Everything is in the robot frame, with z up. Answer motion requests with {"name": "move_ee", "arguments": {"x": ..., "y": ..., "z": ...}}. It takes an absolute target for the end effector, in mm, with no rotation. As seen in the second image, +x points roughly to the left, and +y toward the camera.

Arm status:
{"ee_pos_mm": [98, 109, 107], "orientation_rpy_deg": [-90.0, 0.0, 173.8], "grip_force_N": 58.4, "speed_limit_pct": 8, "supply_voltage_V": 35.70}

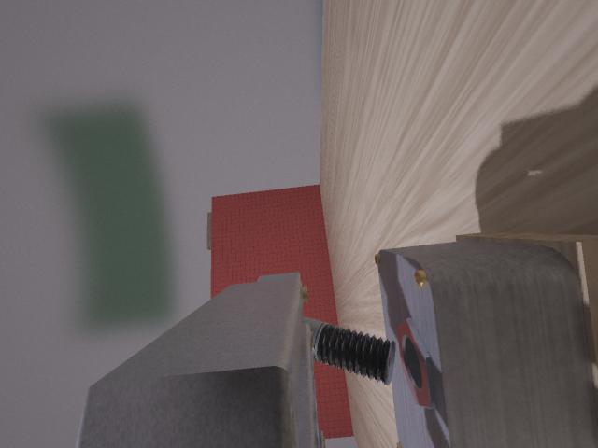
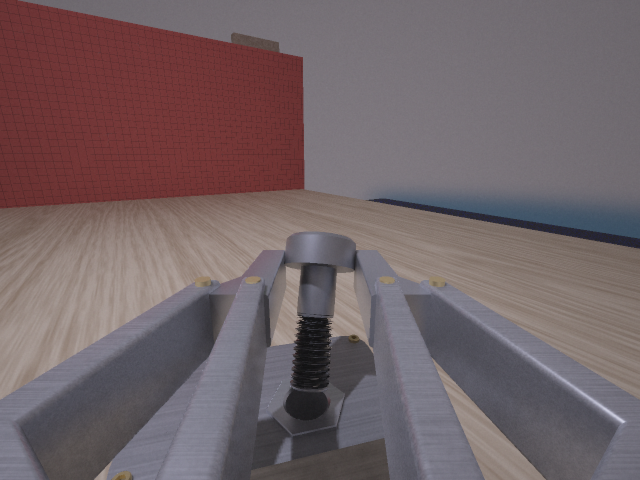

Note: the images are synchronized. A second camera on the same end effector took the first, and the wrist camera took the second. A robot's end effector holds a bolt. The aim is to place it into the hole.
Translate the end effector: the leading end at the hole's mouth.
{"name": "move_ee", "arguments": {"x": 99, "y": 108, "z": 100}}
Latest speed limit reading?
8%
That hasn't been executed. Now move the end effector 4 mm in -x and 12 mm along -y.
{"name": "move_ee", "arguments": {"x": 94, "y": 97, "z": 107}}
